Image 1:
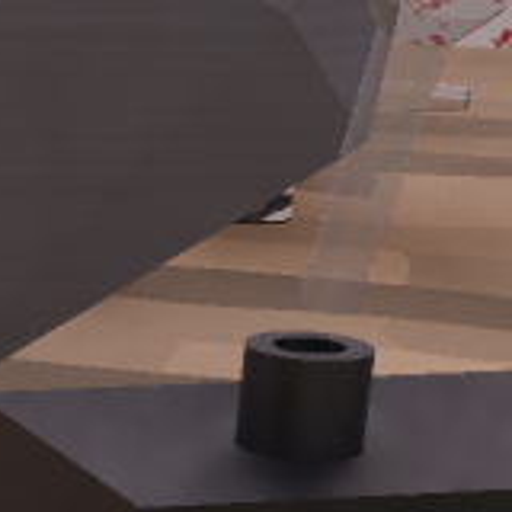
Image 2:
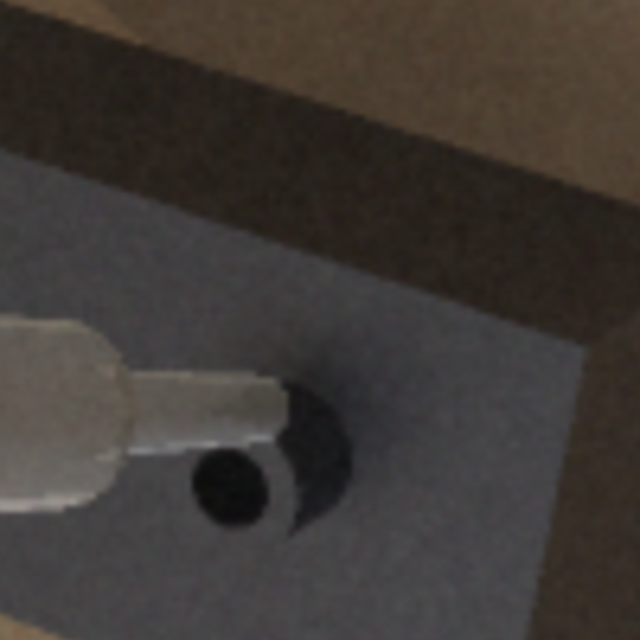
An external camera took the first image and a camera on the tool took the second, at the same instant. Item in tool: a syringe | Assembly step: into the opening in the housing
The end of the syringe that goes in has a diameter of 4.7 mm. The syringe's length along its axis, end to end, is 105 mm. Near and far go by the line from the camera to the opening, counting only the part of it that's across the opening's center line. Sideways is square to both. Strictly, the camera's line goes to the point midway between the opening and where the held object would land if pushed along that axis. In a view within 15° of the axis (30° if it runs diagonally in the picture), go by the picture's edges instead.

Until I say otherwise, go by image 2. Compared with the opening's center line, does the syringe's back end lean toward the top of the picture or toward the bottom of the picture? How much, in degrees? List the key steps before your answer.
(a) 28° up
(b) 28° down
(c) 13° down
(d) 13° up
Leading end at (259, 409)
20 mm back along its center line: (75, 413)
If it were straight, that would be at (74, 521)
The difference has a component of 91.1 px toward the top of the picture
At about 19.61 px/mm, that's 91.1 / 19.61 = 4.6 mm
Its back end leans asin(4.6 / 20) = 13° that way, so its leading end points toward the bottom of the picture
So: d

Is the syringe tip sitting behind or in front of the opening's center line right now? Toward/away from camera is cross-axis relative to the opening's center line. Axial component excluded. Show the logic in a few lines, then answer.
Image 2: leading end at (259, 409), opening at (230, 488)
Image 1: leading end at (326, 302), opening at (310, 345)
Let g be the gap along the axis, d the offset away from image 2's camera, and s the offset downward in image 2
s ≈ -3.0 mm
In image 2 it looks -3.8 mm out along the axis: 0.57 g + 0.82 d + 0.01 s = -3.8
In image 1 it looks 2.9 mm out along the axis: 0.98 g + 0.21 d + 0.06 s = 2.9
Solving: g = 4.9 mm, d = -8.0 mm
So: in front

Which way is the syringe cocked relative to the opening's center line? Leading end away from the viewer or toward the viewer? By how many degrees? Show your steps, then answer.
Leading end at (259, 409)
20 mm back along its center line: (75, 413)
If it were straight, that would be at (74, 521)
The difference has a component of 49.7 px toward the viewer
At about 16.07 px/mm, that's 49.7 / 16.07 = 3.1 mm
Its back end leans asin(3.1 / 20) = 9° that way, so its leading end points away from the viewer
So: away, 9°
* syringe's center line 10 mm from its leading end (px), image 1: (371, 165)
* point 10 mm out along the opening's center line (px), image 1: (326, 202)
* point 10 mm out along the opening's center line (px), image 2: (144, 543)
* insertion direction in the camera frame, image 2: [0.35, -0.24, 0.91]
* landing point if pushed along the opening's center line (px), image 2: (299, 384)
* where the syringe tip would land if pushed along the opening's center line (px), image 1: (318, 374)
